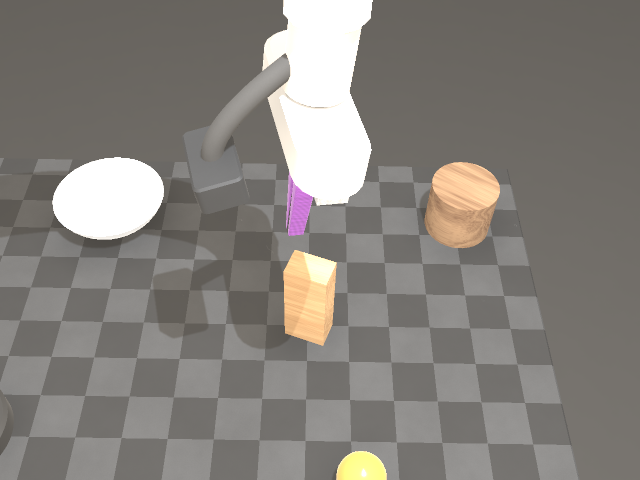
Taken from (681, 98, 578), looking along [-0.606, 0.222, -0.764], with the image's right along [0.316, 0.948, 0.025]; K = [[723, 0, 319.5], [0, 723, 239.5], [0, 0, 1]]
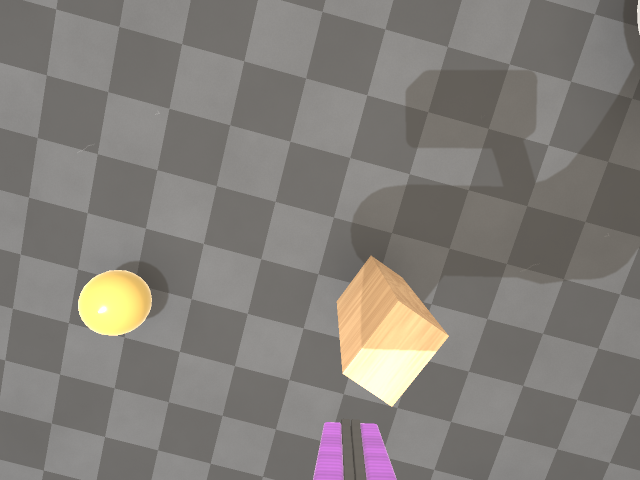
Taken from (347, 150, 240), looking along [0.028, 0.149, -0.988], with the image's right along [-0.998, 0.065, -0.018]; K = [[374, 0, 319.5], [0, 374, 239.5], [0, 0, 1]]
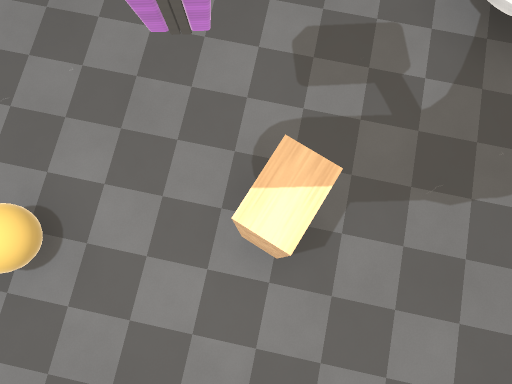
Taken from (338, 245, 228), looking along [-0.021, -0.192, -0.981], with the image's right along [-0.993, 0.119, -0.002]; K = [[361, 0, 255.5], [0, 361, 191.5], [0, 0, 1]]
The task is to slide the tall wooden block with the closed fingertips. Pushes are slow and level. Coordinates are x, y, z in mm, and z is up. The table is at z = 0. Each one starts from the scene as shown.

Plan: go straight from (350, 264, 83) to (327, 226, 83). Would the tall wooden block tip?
Yes

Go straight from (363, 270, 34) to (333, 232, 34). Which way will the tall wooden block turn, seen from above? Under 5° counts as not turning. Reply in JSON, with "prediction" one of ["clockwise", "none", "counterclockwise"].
{"prediction": "none"}
